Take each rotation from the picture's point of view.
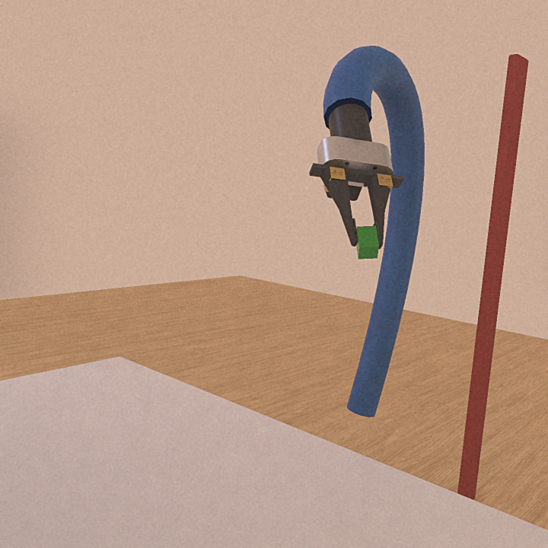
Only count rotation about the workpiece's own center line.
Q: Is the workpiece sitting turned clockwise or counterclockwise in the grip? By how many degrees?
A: 16 deg counterclockwise
